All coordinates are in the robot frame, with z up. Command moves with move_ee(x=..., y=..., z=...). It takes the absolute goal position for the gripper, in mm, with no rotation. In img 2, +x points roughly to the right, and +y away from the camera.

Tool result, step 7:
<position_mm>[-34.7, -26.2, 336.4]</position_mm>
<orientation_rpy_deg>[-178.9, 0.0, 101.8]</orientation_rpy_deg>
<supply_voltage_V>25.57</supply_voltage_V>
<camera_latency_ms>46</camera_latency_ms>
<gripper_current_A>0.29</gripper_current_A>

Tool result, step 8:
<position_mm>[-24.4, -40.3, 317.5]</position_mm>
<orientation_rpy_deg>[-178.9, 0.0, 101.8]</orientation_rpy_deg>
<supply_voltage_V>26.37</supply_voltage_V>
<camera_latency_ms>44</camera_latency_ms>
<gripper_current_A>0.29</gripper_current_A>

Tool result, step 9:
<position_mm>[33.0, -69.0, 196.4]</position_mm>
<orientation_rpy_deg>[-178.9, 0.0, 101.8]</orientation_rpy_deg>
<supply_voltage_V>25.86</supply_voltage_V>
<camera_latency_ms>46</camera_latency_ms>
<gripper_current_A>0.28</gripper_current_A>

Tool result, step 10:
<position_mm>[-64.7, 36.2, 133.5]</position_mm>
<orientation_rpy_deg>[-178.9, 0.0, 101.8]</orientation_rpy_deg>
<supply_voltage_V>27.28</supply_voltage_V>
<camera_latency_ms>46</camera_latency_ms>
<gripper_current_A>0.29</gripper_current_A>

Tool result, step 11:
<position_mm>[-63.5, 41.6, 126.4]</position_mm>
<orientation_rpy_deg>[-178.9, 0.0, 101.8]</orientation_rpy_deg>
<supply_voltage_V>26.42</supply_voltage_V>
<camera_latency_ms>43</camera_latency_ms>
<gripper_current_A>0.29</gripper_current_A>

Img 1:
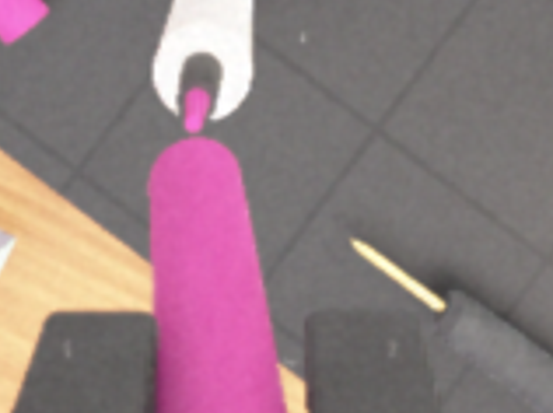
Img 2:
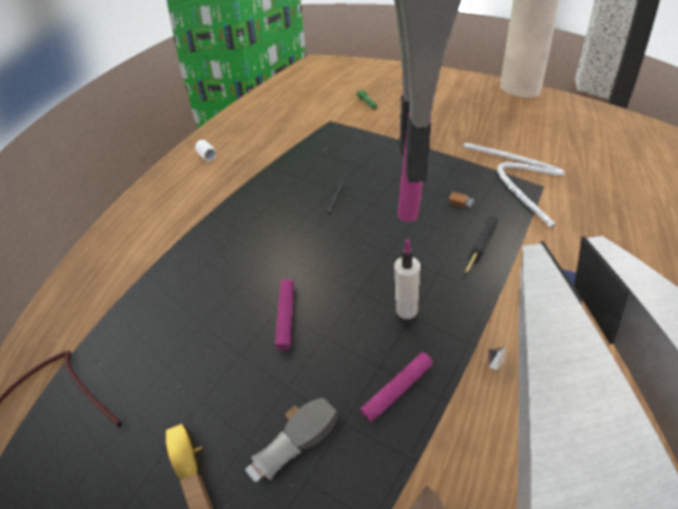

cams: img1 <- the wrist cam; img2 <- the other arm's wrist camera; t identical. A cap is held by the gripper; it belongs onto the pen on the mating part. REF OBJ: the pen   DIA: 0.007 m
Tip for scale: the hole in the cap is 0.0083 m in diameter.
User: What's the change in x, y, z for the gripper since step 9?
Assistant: [-96.5, 110.6, -70.0]
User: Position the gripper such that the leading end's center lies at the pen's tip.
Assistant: move_ee(x=-63.4, y=40.3, z=108.8)
